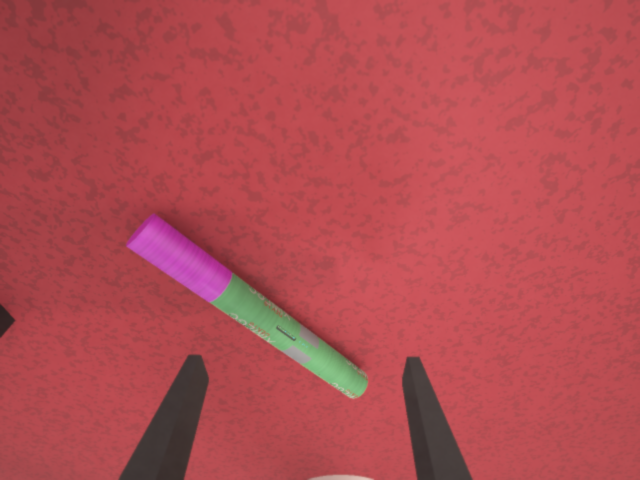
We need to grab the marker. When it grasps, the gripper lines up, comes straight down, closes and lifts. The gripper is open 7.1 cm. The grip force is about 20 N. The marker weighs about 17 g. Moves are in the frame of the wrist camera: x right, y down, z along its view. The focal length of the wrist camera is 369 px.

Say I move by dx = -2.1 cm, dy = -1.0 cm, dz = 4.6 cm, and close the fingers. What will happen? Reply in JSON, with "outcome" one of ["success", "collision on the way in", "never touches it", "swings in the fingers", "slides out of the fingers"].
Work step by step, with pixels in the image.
Open fingertips: (191, 312) and (339, 313)
Their height above the table: 0.5 cm
Way in: clear.
The fingers overlap it by 1.1 cm from their tips.
Width at the pads: 3.4 cm
Once gripped, the pads press on it head-on.
Weight: about 17 g
Center of mass: (267, 320), 0.2 cm horizontally from the middle of where it's gripped
The pads can hold that.
Answer: {"outcome": "success"}

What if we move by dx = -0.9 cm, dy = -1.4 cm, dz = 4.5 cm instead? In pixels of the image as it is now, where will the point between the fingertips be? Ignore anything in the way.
(290, 305)

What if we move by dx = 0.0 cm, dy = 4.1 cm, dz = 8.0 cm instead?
(310, 389)

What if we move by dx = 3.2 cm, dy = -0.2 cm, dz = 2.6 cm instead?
(382, 340)

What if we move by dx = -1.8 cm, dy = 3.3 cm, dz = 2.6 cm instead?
(264, 423)

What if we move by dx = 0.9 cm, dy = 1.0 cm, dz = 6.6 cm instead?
(325, 343)

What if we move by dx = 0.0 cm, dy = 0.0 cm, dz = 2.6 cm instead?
(306, 345)

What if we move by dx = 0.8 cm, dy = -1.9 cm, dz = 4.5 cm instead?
(324, 295)
